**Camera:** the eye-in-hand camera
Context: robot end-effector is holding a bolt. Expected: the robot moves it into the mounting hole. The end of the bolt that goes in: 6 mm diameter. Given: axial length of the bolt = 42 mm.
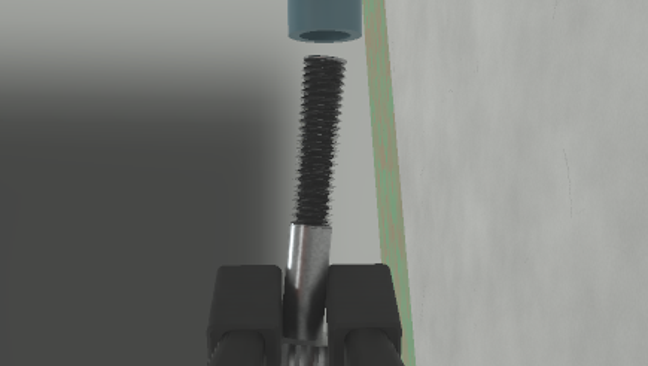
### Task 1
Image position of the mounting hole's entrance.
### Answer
(325, 35)
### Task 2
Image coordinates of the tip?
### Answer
(325, 58)
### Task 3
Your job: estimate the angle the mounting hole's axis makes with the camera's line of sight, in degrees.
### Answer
79°
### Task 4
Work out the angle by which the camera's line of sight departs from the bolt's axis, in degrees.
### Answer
83°
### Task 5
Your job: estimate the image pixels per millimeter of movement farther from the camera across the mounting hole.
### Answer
1.6
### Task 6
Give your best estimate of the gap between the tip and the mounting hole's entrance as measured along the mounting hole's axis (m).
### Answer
0.0021 m
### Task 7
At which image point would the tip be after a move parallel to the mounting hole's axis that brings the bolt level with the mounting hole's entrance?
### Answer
(325, 42)
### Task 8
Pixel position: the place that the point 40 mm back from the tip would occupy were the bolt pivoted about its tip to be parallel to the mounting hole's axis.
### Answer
(328, 358)
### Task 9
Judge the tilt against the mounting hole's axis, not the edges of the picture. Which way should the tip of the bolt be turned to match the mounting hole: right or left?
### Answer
Left
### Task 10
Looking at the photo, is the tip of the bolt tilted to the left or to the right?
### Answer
To the right.
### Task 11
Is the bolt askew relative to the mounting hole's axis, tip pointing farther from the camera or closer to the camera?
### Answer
Closer
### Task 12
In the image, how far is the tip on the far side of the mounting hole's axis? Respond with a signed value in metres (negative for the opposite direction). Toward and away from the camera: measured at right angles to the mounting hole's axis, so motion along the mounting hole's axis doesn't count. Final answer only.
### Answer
0.0045
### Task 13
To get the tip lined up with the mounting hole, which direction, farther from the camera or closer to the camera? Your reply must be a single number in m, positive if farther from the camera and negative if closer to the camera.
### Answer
-0.0045
